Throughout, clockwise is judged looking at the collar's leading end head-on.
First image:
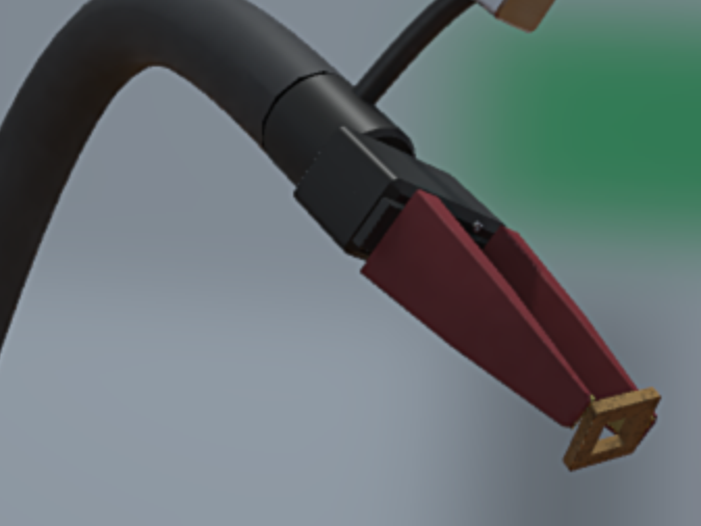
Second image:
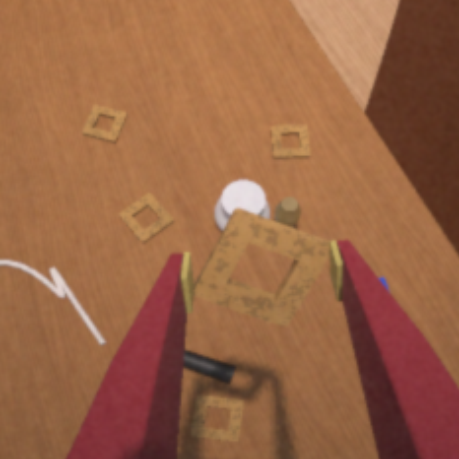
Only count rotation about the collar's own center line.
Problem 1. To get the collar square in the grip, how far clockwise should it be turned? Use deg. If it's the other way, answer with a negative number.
29
